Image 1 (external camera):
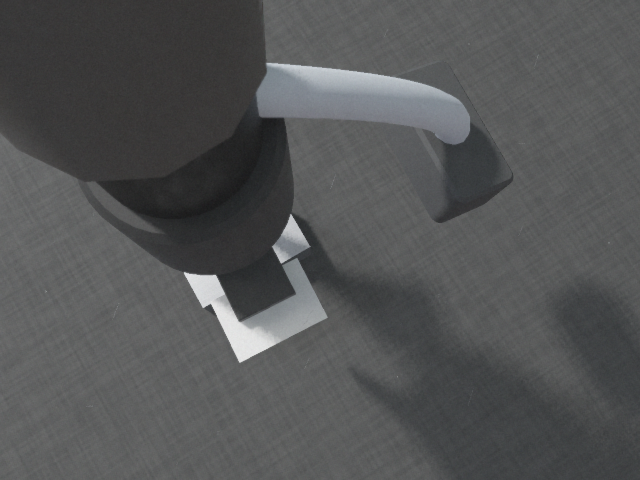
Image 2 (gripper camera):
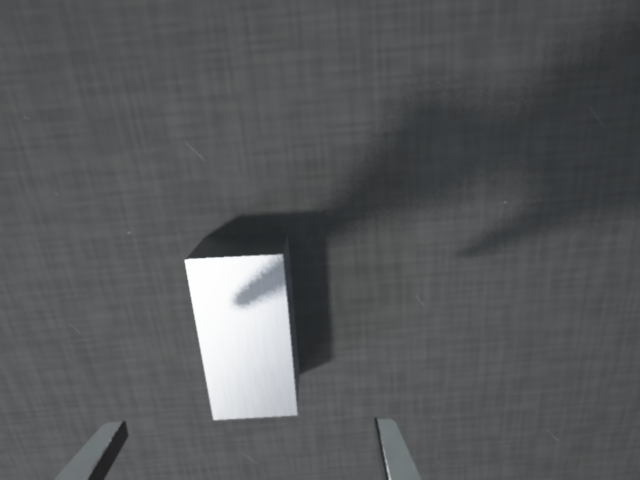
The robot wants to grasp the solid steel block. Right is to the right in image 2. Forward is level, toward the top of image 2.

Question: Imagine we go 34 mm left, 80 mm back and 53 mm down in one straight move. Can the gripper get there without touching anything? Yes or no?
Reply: Yes
